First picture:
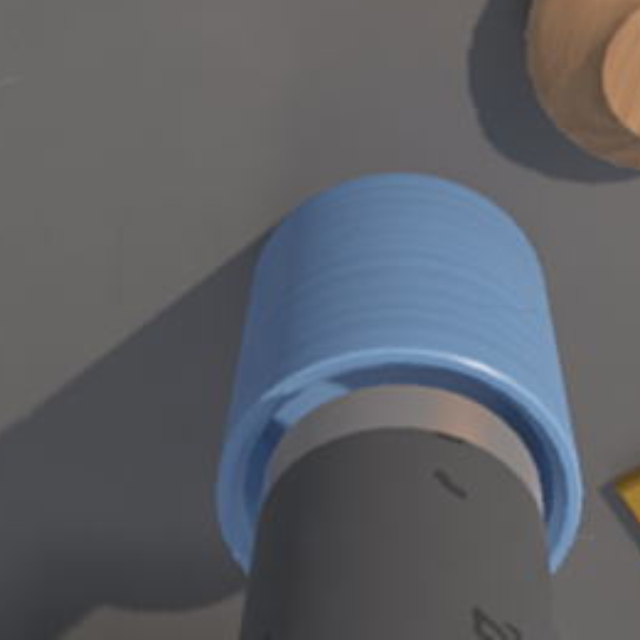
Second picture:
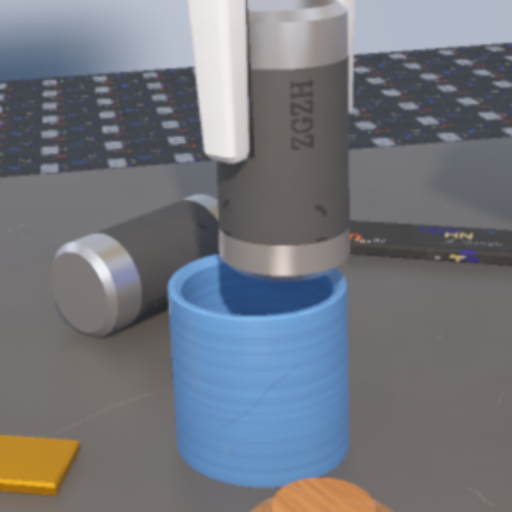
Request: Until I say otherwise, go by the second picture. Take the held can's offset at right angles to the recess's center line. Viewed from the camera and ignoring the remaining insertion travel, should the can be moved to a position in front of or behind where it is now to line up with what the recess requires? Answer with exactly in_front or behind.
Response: behind

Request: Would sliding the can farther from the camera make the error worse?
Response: No

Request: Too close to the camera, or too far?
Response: Too close.

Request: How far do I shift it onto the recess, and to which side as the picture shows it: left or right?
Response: 6 mm to the left

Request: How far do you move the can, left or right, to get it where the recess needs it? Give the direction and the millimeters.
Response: 6 mm left

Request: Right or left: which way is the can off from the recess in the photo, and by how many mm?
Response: Right, 6 mm
